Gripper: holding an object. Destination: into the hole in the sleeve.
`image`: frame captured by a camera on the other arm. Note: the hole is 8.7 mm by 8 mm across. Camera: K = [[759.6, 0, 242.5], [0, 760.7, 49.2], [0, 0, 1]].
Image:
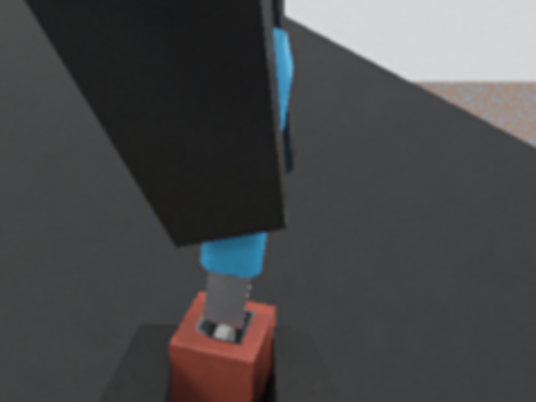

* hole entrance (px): x=224, y=323
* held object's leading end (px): x=224, y=312
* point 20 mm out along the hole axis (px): x=227, y=225
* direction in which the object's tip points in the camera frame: [-0.13, 0.94, 0.32]
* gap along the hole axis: 2 mm
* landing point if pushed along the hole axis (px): x=224, y=323
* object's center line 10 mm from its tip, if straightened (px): x=226, y=263
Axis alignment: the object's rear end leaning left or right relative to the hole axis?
right
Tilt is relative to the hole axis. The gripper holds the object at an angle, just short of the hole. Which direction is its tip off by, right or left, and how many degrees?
Left, 5.4 degrees
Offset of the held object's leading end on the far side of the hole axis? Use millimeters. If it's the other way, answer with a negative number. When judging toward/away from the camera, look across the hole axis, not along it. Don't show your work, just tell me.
0
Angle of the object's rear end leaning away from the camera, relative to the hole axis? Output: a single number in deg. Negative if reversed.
-1.4
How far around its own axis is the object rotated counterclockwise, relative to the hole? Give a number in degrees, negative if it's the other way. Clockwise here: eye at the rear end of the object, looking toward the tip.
9.7
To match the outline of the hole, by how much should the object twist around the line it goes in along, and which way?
Clockwise, 9.7°.
